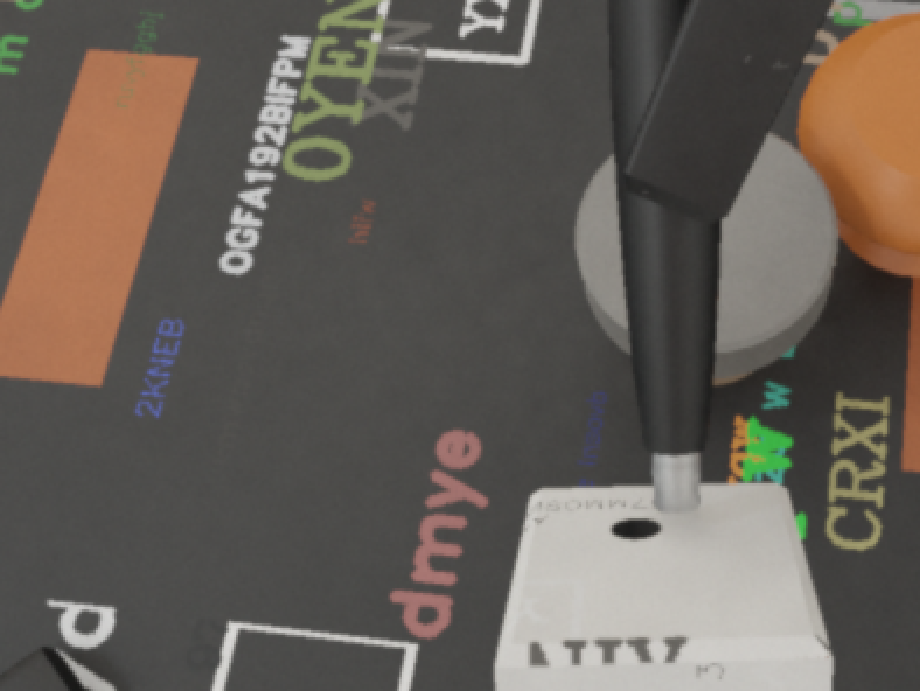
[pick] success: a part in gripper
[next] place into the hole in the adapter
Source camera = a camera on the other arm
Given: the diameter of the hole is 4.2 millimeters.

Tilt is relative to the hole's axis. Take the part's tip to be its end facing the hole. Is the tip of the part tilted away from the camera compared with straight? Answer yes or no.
no
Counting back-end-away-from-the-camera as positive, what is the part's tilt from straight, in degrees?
4 degrees
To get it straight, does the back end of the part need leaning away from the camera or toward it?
Toward the camera
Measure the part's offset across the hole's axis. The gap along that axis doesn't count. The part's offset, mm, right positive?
3.3 mm
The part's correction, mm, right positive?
-3.3 mm
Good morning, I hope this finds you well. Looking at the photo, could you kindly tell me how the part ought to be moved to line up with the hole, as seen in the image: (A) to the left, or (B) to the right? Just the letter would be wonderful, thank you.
A
